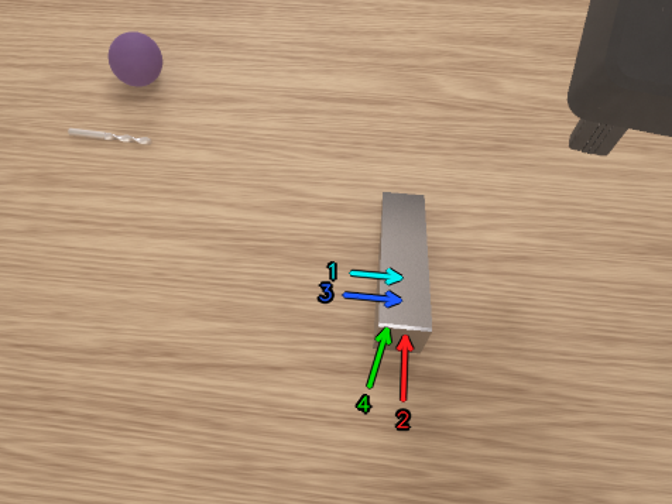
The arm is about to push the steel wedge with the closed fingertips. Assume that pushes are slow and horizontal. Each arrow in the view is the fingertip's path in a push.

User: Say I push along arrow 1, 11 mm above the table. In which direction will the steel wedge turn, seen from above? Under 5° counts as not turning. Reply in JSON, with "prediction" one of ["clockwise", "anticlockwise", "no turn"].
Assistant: {"prediction": "clockwise"}
